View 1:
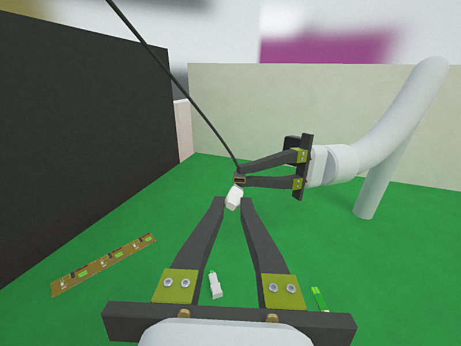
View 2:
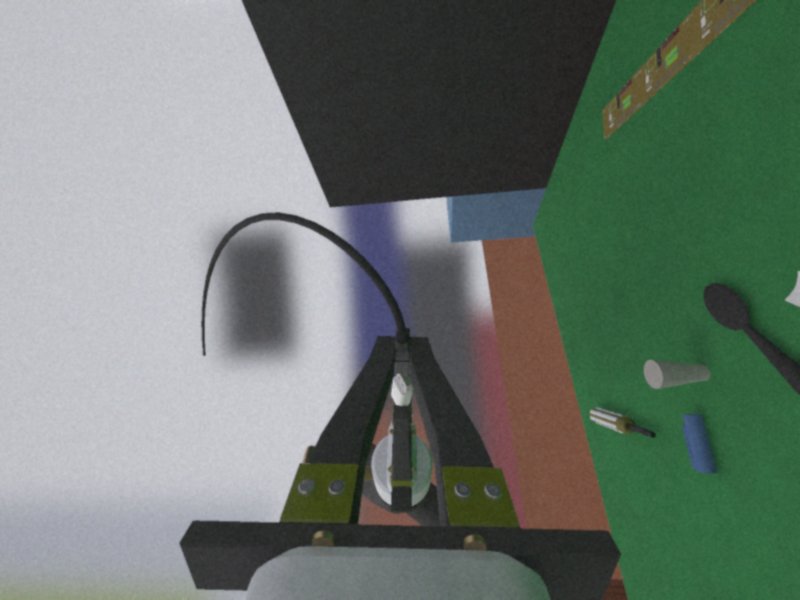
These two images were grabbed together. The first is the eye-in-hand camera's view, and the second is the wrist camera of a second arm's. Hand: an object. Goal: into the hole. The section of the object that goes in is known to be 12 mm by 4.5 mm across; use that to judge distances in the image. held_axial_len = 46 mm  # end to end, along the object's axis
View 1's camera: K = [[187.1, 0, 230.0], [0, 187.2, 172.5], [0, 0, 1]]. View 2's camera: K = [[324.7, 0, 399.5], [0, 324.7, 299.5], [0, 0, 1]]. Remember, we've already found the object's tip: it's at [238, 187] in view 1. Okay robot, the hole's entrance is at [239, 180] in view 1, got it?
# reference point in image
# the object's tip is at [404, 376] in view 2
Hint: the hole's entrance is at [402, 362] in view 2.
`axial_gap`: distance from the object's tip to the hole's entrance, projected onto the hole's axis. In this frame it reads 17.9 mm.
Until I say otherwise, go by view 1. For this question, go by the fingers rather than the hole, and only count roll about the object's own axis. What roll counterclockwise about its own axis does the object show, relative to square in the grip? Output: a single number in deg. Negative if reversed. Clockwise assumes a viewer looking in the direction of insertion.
-30
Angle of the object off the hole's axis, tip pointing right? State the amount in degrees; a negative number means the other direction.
7
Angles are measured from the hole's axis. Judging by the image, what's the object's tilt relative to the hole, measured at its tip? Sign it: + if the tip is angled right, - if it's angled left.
7°
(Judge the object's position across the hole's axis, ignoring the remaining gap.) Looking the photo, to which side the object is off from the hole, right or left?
Left
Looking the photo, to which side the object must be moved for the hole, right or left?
Right
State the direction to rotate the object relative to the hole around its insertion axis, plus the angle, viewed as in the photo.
counterclockwise, 29°
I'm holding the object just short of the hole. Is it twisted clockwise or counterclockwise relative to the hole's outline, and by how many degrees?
Clockwise, 29 degrees.
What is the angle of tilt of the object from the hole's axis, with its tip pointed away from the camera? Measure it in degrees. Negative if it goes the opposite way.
4
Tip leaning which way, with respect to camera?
Away from the camera.
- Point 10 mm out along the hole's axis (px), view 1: [239, 183]
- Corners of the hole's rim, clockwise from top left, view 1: [234, 178], [244, 178], [244, 182], [234, 181]
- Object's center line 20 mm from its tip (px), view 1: [235, 195]
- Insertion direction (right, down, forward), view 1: [0.06, -0.35, 0.94]
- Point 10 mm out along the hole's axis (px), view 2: [401, 371]
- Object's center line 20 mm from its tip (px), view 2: [402, 388]
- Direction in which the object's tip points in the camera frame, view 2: [0.06, -0.57, -0.82]
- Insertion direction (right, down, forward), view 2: [0.00, -0.67, -0.74]
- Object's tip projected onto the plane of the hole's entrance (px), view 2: [405, 360]
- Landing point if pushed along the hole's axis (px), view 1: [238, 181]
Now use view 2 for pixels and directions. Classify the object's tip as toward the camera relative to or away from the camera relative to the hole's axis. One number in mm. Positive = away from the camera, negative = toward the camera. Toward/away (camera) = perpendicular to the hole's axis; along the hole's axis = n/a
1.1
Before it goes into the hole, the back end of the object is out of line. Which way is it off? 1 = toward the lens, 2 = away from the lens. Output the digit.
2
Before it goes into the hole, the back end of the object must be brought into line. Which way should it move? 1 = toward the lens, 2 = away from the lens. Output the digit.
1
